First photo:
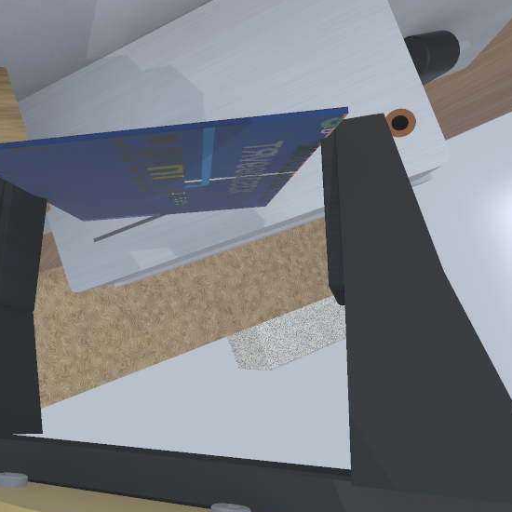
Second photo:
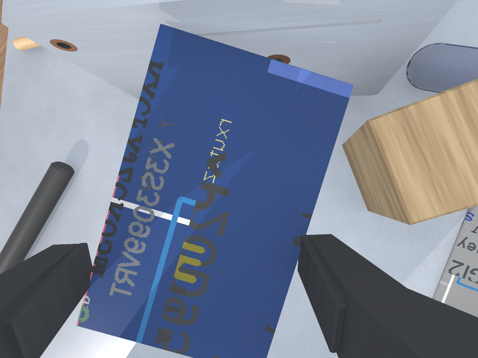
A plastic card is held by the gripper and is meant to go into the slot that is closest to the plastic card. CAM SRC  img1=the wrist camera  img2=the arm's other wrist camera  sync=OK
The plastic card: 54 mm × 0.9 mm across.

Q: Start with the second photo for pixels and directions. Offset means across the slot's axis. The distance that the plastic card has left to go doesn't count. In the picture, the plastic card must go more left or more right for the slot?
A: More right
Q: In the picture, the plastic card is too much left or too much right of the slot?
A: Too much left
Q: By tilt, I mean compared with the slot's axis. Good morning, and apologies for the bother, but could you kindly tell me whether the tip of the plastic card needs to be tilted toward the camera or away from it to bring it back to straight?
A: Away
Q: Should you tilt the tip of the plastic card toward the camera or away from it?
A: away
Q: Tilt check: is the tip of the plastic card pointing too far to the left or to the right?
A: right
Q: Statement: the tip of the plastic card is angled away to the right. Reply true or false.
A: true
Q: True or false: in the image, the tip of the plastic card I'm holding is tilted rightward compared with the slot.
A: True
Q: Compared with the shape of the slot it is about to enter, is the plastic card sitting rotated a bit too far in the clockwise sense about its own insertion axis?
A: Yes
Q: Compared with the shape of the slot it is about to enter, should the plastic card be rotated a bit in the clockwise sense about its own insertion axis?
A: No
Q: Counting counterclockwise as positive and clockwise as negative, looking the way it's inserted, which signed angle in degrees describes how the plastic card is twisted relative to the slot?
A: -14.5°
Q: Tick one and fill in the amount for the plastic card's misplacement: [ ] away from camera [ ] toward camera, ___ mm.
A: Toward camera, 1.2 mm
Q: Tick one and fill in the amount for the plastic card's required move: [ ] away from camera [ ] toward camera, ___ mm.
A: Away from camera, 1.2 mm
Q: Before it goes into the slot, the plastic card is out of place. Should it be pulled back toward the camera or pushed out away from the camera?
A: Pushed out
